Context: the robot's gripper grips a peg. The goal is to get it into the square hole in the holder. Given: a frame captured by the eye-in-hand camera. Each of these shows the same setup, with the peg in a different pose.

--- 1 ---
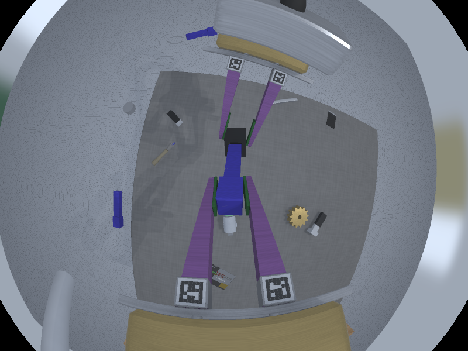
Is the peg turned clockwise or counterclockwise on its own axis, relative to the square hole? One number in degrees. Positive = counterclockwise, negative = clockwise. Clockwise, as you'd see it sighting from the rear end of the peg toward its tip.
0

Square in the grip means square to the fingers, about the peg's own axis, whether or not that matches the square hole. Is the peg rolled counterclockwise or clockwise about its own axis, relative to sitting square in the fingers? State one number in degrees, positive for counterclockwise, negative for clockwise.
0

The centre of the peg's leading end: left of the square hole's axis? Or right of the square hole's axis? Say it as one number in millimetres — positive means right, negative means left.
0
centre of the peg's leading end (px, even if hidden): [235, 149]

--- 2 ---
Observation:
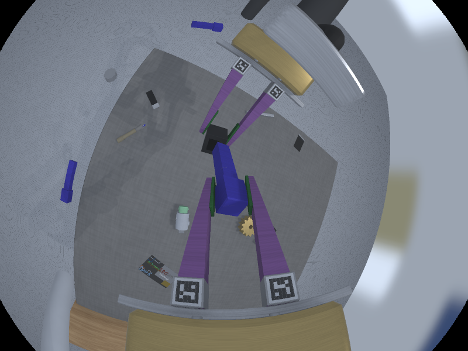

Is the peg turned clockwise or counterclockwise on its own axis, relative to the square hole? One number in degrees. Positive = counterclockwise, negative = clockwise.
-8

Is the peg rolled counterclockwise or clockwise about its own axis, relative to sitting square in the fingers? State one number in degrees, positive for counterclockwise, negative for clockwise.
-29

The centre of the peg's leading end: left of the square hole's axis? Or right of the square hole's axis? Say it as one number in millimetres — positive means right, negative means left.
8
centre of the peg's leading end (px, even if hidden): [220, 148]

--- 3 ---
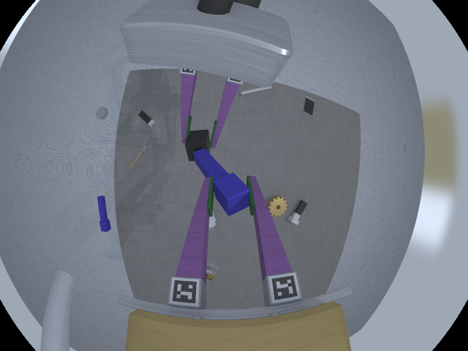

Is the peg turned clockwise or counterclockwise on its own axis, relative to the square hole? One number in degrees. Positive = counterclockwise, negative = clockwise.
-1

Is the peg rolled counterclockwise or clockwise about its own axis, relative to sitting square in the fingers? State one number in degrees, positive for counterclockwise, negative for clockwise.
2

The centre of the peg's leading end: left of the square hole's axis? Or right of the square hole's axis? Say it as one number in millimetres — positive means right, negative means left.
3
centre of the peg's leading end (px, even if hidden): [199, 155]

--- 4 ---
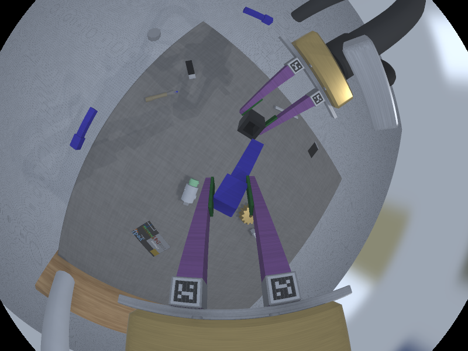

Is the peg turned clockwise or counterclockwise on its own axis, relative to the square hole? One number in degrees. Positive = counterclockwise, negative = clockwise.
16

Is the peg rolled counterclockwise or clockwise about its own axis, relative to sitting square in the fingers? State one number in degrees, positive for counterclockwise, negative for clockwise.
-15

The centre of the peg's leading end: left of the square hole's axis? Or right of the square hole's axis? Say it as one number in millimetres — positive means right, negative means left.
7
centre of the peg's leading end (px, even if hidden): [256, 145]

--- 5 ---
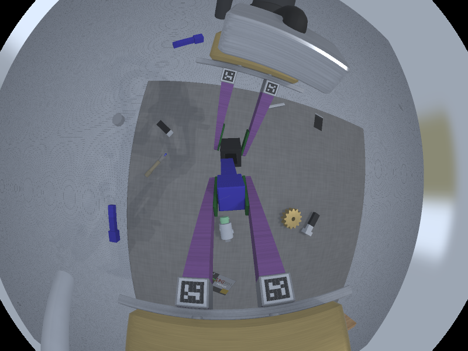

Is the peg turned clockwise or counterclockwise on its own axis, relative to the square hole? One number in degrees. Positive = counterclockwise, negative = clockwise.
0

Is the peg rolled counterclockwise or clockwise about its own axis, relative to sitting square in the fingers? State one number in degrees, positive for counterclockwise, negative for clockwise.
0

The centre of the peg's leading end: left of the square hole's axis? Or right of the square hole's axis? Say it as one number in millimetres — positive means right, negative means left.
-5
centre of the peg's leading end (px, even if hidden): [226, 163]

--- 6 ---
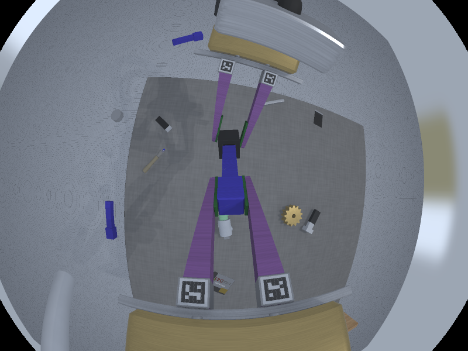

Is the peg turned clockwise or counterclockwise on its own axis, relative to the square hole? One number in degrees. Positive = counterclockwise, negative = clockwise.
0

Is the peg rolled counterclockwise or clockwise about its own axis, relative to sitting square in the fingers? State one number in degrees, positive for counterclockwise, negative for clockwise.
0

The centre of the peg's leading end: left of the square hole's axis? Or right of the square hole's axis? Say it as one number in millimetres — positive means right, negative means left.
0
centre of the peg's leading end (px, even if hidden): [229, 150]
